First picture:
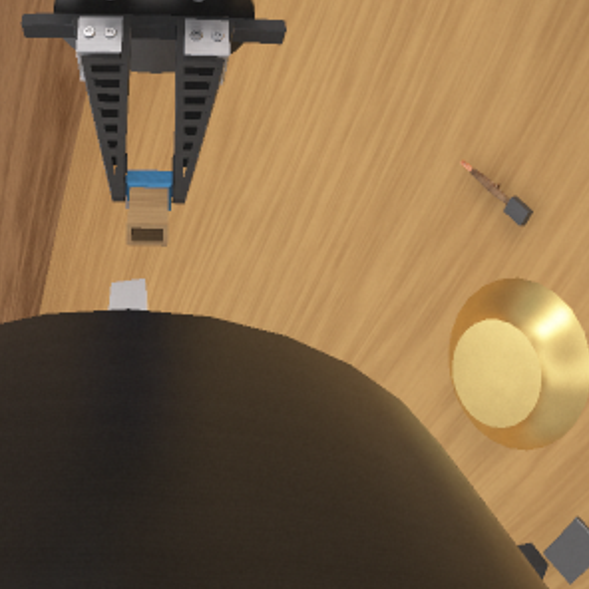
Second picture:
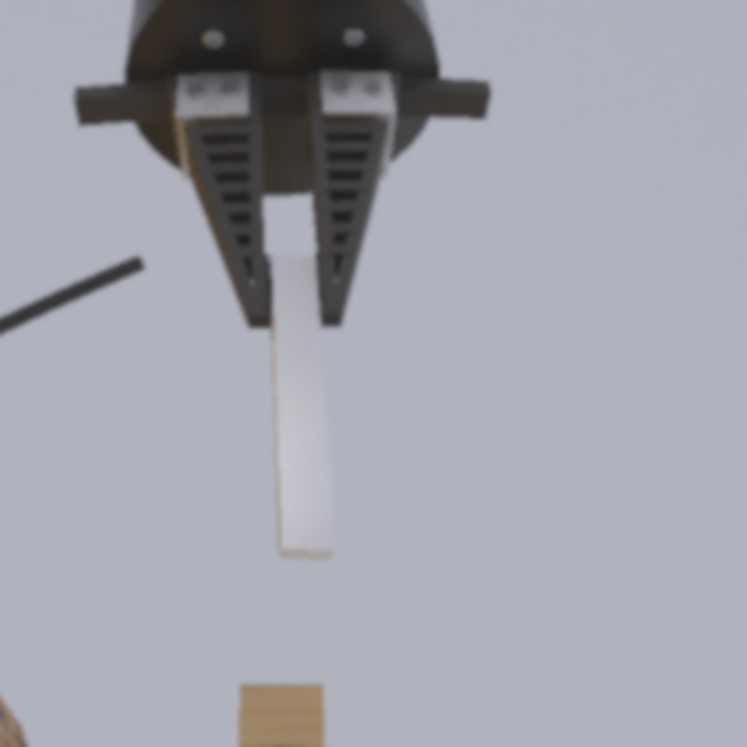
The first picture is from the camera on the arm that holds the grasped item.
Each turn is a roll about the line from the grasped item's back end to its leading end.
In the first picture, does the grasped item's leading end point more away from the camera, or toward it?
away

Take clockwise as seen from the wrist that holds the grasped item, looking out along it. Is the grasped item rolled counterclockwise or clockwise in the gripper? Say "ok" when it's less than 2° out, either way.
counterclockwise

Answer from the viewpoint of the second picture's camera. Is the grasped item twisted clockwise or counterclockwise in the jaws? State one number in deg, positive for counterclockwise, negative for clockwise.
-9

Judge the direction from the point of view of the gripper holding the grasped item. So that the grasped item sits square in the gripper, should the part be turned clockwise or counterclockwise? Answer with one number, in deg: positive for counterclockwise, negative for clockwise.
-9

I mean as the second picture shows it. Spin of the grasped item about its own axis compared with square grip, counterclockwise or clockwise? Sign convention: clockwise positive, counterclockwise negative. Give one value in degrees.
9
